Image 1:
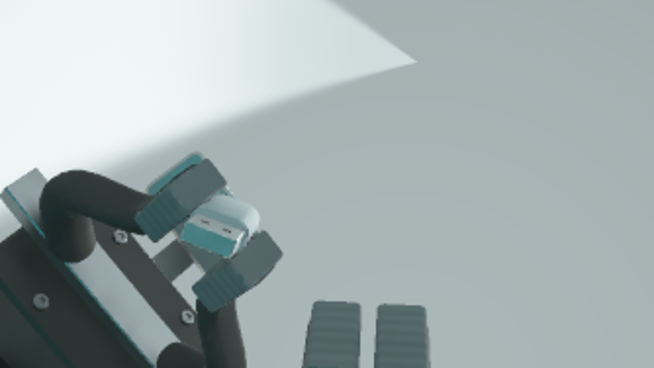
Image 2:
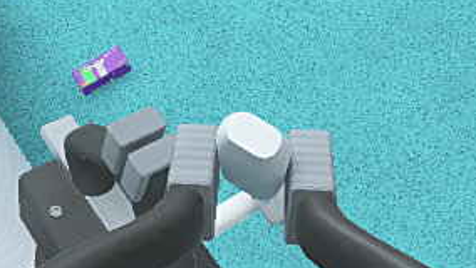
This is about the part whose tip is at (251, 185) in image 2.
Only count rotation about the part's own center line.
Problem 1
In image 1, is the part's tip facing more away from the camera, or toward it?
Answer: toward

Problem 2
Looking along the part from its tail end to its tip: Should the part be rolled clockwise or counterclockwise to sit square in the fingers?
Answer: counterclockwise

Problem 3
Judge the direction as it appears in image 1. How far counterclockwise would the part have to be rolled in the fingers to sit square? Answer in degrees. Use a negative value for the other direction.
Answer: -30
